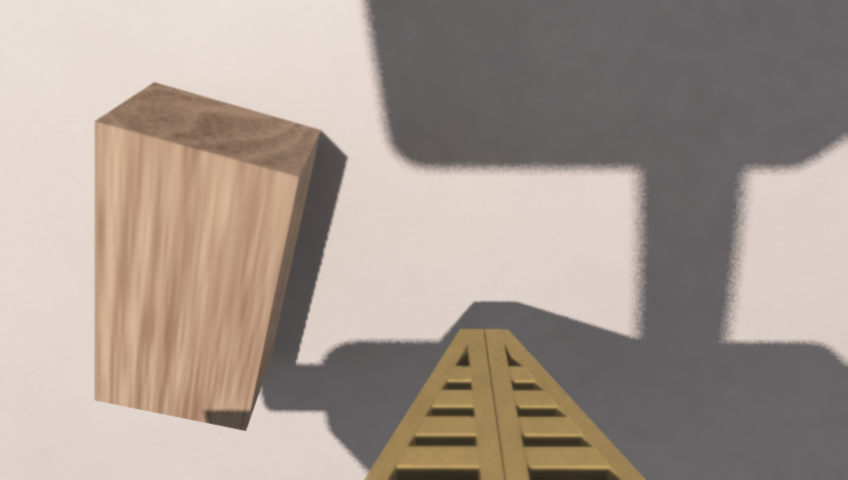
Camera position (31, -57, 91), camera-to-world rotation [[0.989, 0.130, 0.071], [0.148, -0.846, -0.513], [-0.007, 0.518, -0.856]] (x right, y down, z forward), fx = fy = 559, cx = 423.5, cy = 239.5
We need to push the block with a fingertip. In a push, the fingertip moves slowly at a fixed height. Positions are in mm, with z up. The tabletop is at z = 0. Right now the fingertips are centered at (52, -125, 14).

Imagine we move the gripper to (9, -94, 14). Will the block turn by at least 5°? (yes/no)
yes

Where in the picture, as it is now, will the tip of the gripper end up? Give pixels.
(241, 161)

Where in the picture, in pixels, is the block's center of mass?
(203, 270)

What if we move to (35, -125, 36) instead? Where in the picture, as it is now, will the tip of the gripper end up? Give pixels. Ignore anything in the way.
(380, 443)
